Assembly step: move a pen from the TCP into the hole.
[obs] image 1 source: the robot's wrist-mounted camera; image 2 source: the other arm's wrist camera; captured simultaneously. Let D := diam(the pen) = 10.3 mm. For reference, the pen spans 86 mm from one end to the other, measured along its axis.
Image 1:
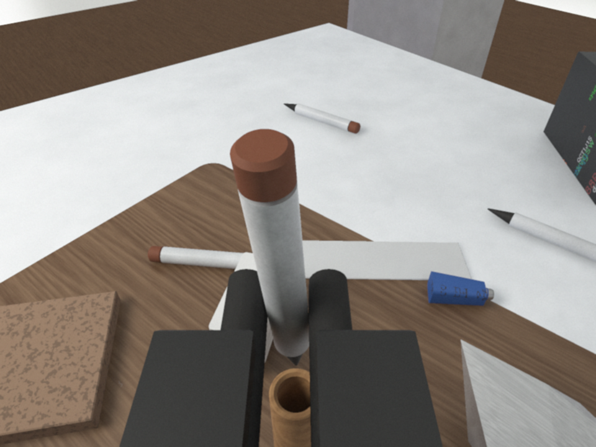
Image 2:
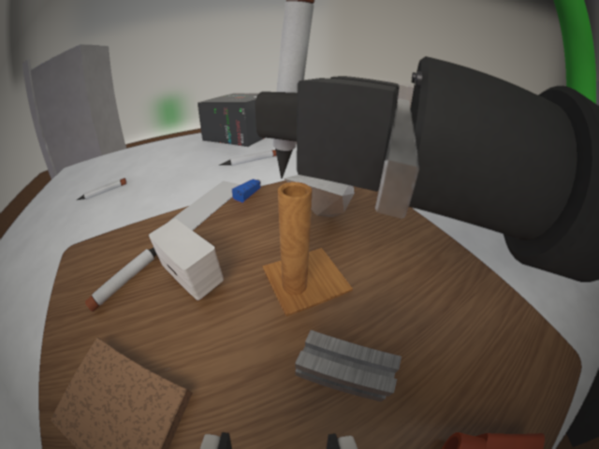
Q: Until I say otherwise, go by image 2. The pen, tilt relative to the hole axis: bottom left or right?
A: Left
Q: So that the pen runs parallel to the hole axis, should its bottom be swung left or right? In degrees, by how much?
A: 5.2 degrees right
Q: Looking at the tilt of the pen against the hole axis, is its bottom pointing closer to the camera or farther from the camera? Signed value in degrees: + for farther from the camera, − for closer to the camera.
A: 6.0
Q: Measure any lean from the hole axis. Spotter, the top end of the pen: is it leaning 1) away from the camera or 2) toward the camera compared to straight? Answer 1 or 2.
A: 2
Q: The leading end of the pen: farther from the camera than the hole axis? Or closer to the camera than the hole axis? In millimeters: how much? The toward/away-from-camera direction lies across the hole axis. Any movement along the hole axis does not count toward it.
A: 3.1 mm farther
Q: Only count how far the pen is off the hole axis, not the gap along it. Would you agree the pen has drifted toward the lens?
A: No
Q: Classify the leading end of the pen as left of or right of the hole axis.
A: Left
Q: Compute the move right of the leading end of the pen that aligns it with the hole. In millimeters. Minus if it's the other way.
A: 6.3
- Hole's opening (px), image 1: [295, 392]
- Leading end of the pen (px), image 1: [296, 364]
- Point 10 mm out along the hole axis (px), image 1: [295, 376]
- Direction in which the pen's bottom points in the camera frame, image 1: [0.06, 0.65, 0.75]
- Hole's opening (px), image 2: [295, 189]
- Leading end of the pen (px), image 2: [281, 178]
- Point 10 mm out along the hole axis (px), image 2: [295, 170]
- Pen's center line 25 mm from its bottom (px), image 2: [285, 129]
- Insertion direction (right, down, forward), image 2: [-0.01, 0.79, 0.61]
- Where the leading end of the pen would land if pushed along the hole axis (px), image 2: [281, 186]
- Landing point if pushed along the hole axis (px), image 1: [296, 371]
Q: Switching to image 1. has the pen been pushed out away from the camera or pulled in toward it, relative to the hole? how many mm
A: pushed out away from the camera, 7.0 mm
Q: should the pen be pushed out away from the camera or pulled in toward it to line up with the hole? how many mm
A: pulled in toward the camera, 7.0 mm
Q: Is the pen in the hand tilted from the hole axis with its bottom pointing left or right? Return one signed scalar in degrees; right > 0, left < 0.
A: 3.4
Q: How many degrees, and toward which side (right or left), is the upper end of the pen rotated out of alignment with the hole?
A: 3.4° to the left
